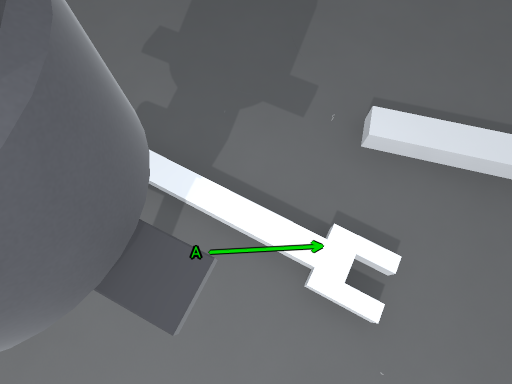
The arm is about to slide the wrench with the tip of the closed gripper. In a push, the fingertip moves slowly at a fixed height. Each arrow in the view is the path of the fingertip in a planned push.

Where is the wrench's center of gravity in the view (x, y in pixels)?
[235, 211]
